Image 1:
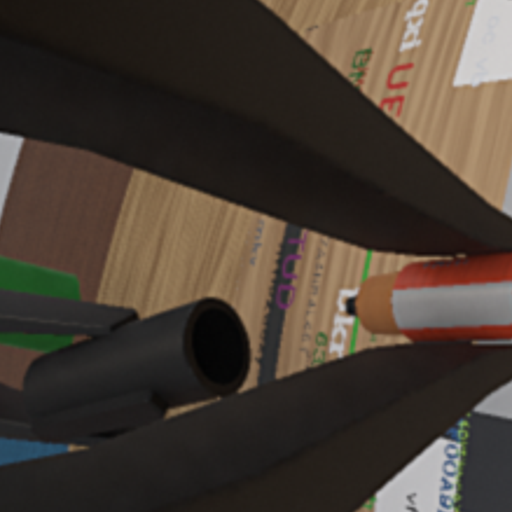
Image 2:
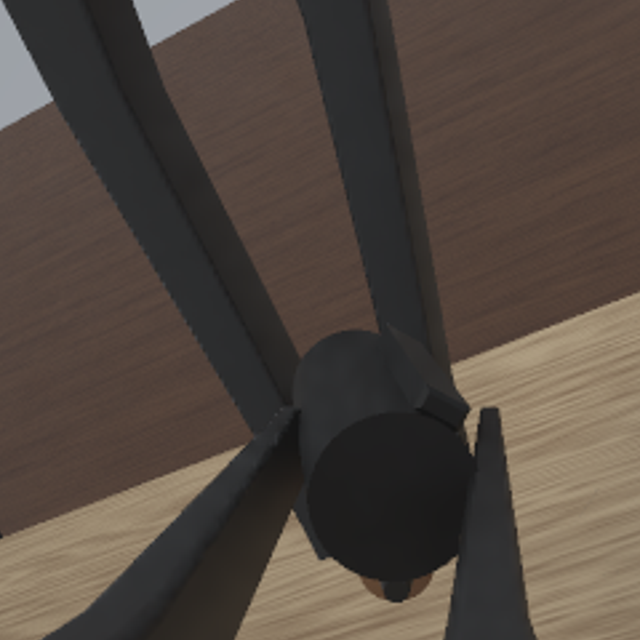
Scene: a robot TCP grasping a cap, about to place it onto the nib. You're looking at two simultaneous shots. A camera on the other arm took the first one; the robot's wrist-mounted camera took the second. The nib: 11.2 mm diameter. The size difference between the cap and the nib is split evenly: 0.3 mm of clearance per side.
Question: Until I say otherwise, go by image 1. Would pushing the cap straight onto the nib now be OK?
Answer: Not yet. Tilt the cap's rear end 8.7° toward the top of the picture and 8.9° further from the camera, pivoting on its leading end. Shift the cap 5 mm toward the top of the picture and 29 mm further from the camera. Then guide it straight on.
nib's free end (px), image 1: (350, 306)
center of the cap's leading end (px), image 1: (218, 346)
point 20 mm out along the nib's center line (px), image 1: (282, 311)
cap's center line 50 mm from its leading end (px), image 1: (61, 391)
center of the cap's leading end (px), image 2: (355, 391)
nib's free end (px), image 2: (396, 591)
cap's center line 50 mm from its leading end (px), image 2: (392, 488)
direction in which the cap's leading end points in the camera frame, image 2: [-0.17, -0.19, 0.97]
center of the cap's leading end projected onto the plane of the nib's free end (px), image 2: (355, 386)
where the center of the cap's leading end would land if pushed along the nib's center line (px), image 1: (224, 346)
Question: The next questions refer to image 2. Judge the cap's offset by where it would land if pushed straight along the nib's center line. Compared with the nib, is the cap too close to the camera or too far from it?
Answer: Too close
